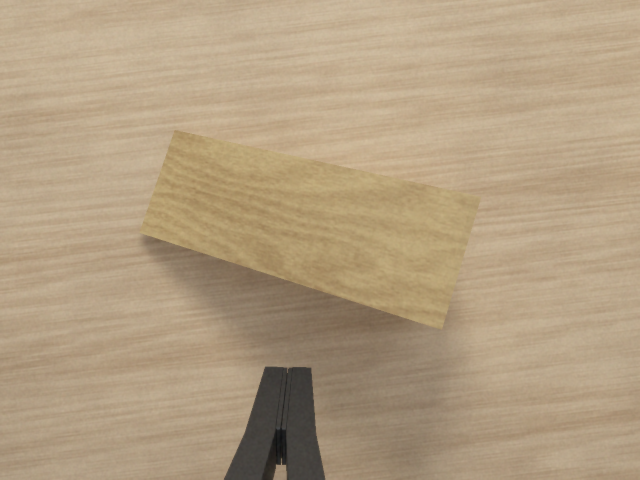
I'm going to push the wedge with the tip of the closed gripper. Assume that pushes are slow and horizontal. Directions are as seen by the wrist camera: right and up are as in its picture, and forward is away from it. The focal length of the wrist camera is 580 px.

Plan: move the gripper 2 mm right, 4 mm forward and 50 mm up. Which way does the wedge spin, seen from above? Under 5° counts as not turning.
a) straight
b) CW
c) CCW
b
